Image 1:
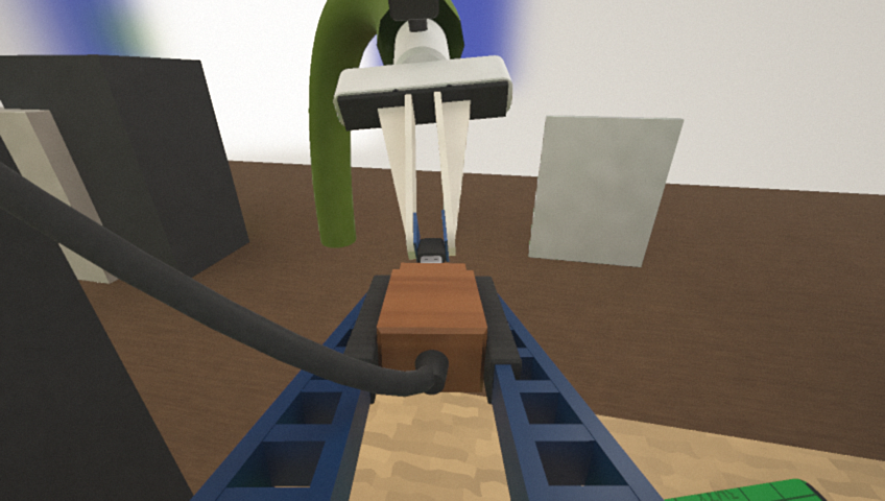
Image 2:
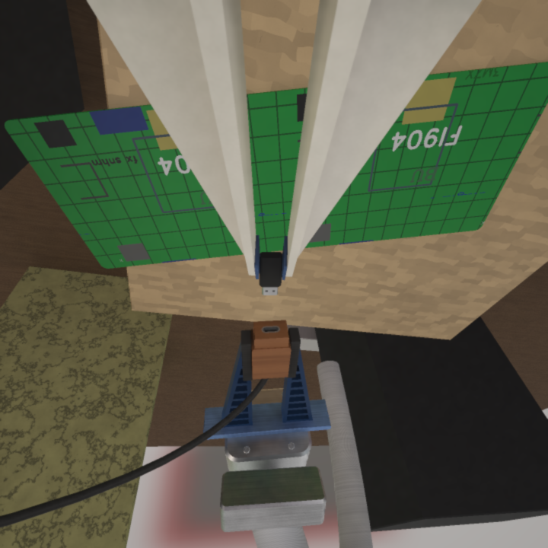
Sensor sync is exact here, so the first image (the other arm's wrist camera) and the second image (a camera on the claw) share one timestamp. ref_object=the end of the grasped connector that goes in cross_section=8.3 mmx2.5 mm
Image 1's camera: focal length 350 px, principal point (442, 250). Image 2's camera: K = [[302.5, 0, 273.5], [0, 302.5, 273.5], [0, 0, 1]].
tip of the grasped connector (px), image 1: (431, 265)
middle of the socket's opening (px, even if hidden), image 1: (432, 282)
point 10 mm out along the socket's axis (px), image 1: (433, 269)
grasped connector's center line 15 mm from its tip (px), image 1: (431, 251)
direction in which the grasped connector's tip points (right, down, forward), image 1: [0.02, 0.35, -0.94]
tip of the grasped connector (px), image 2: (269, 293)
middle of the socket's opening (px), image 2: (270, 329)
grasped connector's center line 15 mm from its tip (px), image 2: (270, 272)
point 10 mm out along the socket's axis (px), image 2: (271, 317)
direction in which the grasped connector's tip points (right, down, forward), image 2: [-0.03, 0.76, 0.65]
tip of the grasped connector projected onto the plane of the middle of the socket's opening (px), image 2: (268, 323)
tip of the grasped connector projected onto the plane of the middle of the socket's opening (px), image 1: (430, 295)

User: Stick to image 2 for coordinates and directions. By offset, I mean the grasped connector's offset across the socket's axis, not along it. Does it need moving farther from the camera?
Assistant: No.

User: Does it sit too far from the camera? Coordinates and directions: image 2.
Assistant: Yes.

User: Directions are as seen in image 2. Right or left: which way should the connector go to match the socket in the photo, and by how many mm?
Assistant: Right, 1 mm
